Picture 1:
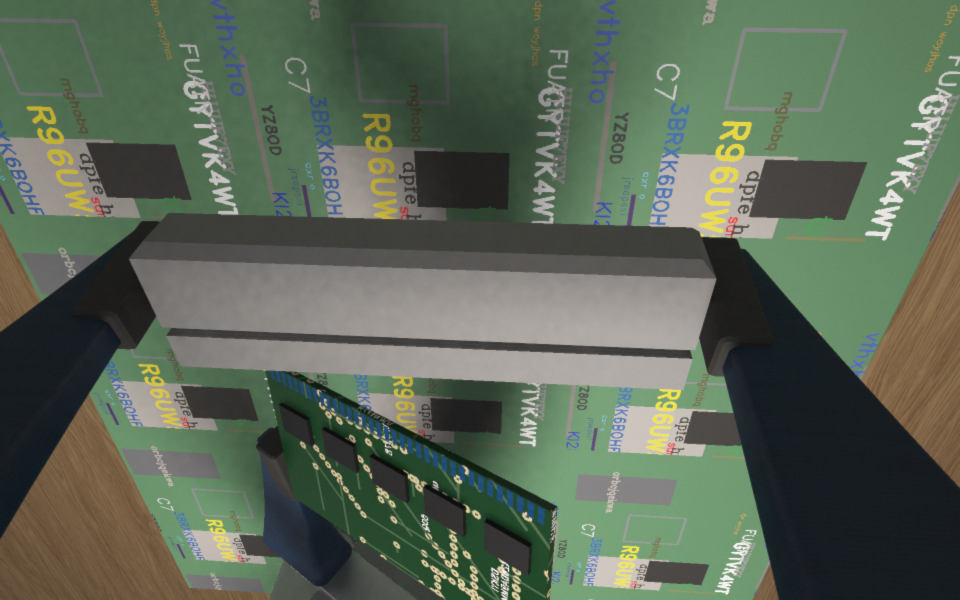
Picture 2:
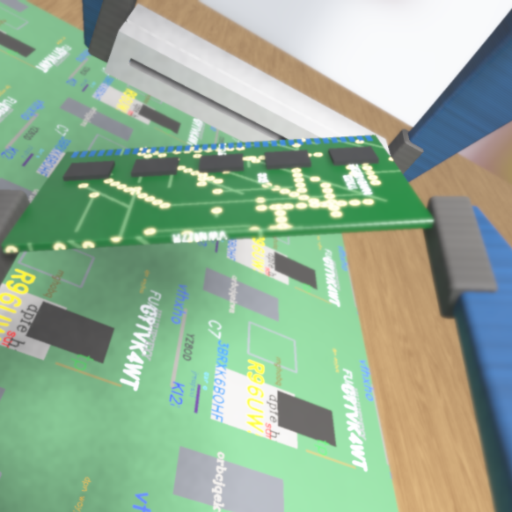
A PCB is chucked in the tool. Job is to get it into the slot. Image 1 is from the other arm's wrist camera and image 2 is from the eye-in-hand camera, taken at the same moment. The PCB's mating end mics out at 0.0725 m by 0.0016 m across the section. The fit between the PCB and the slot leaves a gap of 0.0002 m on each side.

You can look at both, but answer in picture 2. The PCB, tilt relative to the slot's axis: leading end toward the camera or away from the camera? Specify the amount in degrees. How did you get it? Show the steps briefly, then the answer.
If it were straight, the PCB would be seen about 30° from end-on
It's seen about 20° from end-on
Its back end leans 30 - 20 = 10° toward the camera, so its leading end points away from the camera
Answer: Away, 10°

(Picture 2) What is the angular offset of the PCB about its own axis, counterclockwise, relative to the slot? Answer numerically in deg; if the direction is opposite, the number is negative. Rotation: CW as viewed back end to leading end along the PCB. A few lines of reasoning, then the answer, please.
Across its leading end, its midline runs from [73, 154] to [368, 138]
Matched to the slot, that would run from [77, 75] to [344, 206]
So it's rolled about 31° counterclockwise
Answer: 31

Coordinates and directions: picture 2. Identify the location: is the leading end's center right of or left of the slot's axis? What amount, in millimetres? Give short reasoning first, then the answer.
Leading end at [221, 146], slot at [258, 127]
Gap along the axis ≈ 18.6 mm
Pushed straight in, it lands at [228, 110]
Its miss has a component of 32.6 px left
Scale that way ≈ 3.79 px/mm
Offset = 32.6 / 3.79 = 8.6 mm
Answer: Left, 8.6 mm

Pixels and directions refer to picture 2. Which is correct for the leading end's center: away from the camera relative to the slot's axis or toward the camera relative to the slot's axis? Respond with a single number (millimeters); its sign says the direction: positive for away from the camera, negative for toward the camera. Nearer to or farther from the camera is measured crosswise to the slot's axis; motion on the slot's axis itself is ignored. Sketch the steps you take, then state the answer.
Picture 2: leading end at [221, 146], slot at [258, 127]
Picture 1: leading end at [387, 421], slot at [429, 352]
Let g be the gap along the axis, d the offset away from picture 2's camera, and s the offset to the right in picture 2
s ≈ -8.6 mm
In picture 2 it looks 4.9 mm out along the axis: 0.46 g + 0.89 d + 0.06 s = 4.9
In picture 1 it looks 12.1 mm out along the axis: 0.71 g - 0.59 d + 0.38 s = 12.1
Solving: g = 18.7 mm, d = -3.6 mm
Answer: -3.6

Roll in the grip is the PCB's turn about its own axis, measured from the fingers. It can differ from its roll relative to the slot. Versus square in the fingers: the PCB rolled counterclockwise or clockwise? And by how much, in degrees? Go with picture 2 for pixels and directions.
Counterclockwise, 1°
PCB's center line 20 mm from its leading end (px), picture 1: [395, 495]
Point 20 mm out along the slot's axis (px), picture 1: [436, 427]
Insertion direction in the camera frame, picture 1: [-0.02, -0.77, -0.64]
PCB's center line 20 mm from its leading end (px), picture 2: [220, 180]
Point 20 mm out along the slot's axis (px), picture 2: [255, 167]
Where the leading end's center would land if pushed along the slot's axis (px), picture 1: [374, 351]
